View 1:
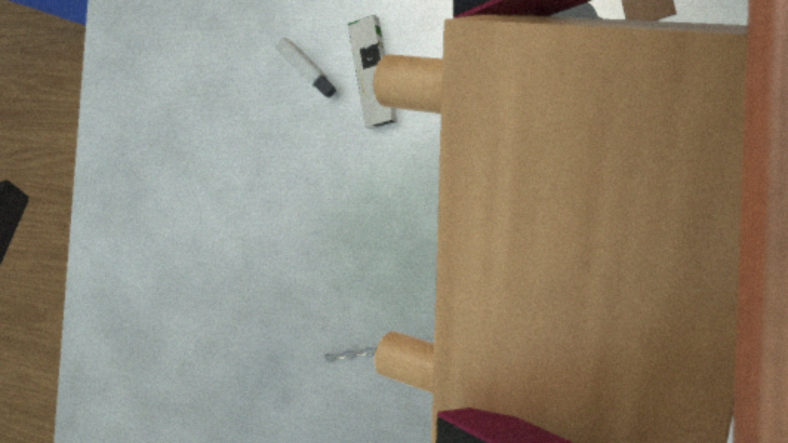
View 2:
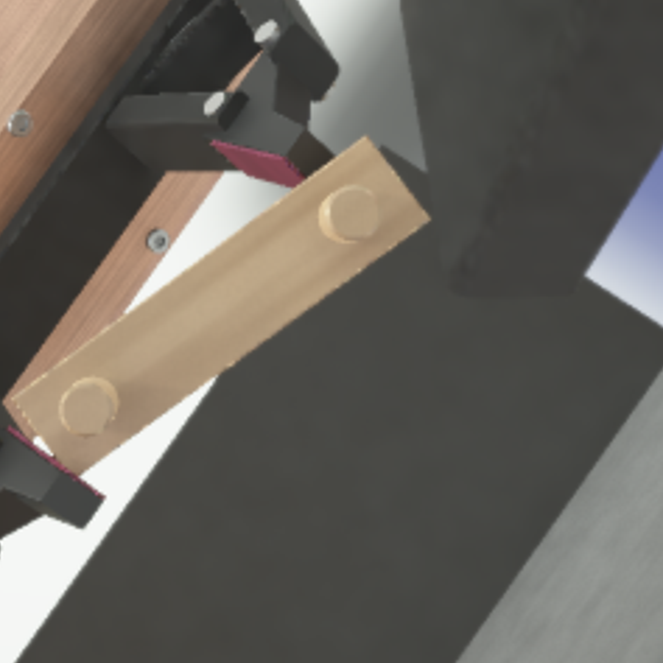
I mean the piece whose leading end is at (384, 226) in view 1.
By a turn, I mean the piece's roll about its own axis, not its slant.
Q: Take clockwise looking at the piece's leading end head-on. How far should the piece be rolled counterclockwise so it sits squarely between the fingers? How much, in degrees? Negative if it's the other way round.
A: +18
